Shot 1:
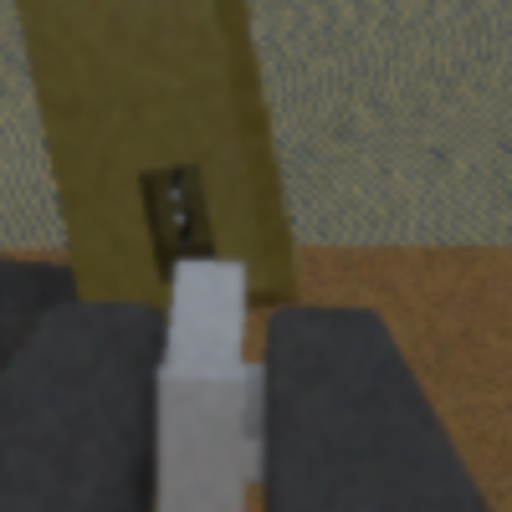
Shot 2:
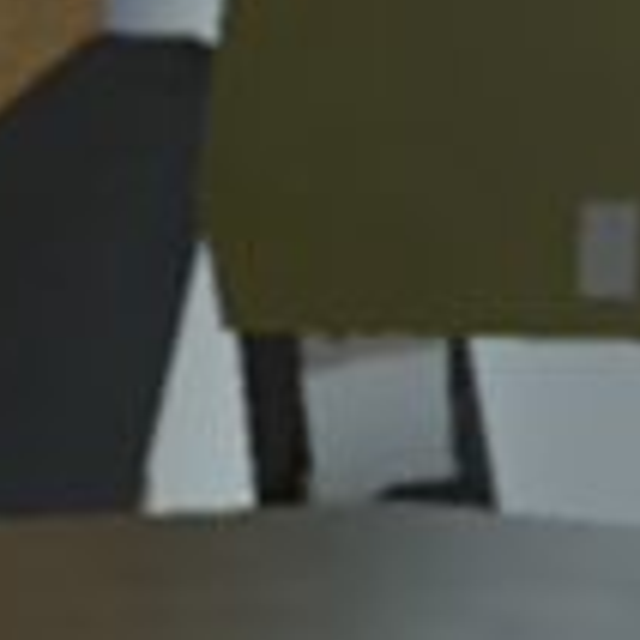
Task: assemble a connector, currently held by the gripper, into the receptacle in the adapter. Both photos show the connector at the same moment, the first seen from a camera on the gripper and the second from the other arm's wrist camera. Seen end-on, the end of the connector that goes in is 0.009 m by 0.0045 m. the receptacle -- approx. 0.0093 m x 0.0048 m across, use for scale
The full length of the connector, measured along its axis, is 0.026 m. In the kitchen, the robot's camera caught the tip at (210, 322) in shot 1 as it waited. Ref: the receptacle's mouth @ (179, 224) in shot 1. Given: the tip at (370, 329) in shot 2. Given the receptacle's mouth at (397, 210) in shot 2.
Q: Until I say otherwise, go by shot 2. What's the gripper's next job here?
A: Roll the connector 11° counterclockwise, as seen from its rear end. Shift the connector 2.2 mm right and 2.7 mm closer to the camera. Then guide it straight in.
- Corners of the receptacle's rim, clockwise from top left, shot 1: (137, 172), (198, 162), (220, 275), (160, 285)
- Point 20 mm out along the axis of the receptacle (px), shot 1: (168, 302)
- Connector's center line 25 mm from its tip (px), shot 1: (200, 459)
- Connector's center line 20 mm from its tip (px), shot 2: (382, 473)
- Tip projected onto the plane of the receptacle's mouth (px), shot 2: (354, 173)
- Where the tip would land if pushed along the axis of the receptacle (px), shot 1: (215, 250)
